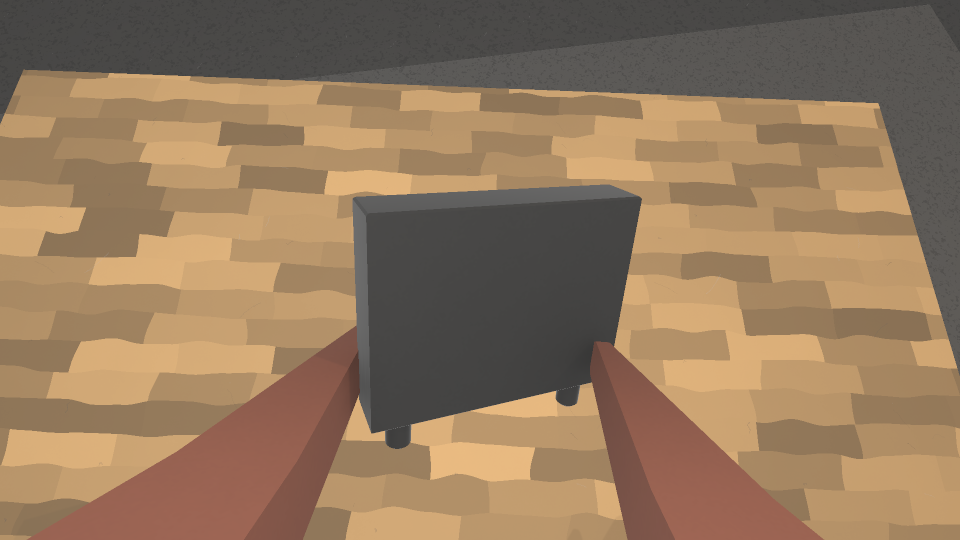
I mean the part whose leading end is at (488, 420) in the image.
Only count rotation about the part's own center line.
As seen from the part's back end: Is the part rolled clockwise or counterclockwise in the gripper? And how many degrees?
Counterclockwise, 26.5 deg
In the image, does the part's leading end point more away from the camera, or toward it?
Away
